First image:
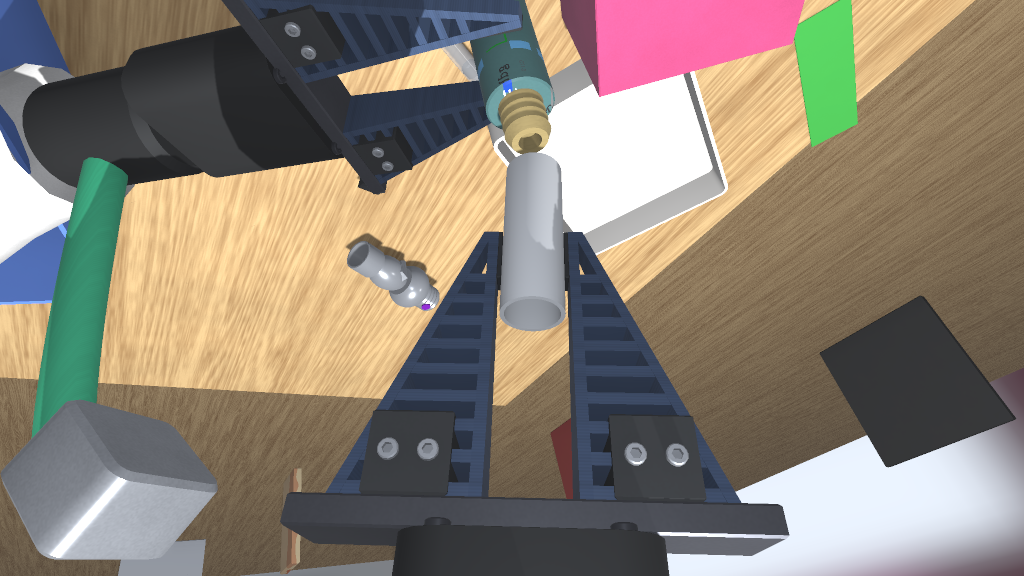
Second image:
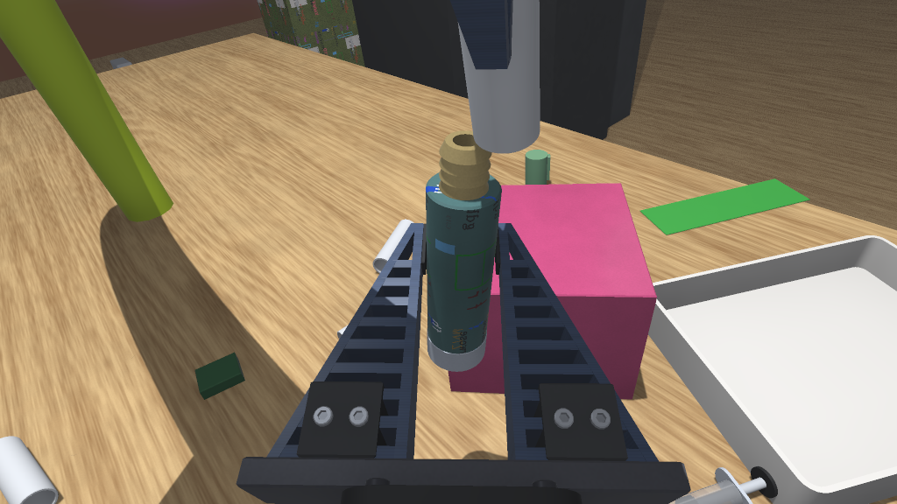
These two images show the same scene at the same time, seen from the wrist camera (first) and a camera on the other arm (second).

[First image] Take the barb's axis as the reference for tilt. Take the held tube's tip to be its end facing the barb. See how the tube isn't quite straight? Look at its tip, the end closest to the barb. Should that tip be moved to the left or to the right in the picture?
Left

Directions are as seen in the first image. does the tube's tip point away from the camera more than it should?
yes

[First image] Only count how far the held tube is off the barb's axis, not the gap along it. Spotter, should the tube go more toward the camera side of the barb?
Yes

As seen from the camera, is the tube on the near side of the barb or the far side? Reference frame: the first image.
far
